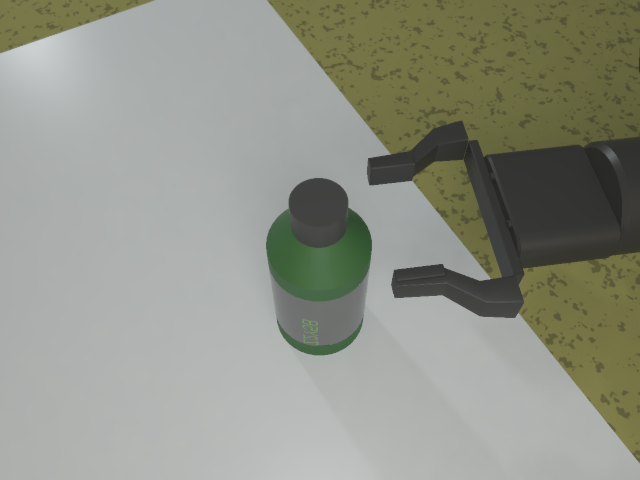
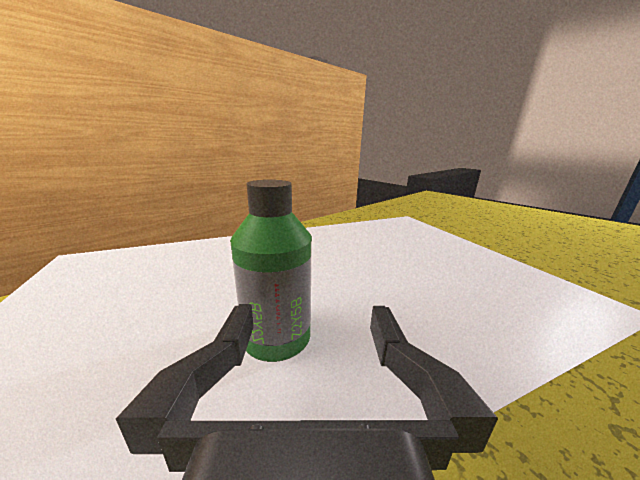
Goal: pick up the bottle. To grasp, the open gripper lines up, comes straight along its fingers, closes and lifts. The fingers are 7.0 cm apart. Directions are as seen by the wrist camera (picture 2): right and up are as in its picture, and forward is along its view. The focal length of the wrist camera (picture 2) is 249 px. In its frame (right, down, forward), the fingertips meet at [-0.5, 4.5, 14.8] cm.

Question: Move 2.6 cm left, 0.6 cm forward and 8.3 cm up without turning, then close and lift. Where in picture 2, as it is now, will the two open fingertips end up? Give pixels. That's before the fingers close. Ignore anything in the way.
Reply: [214, 176] and [327, 179]

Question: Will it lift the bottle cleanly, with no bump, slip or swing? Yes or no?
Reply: Yes

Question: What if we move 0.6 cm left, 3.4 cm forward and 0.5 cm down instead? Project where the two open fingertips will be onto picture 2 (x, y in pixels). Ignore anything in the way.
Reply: [257, 307] and [353, 308]

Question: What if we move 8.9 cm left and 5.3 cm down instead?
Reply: [101, 405] and [221, 405]
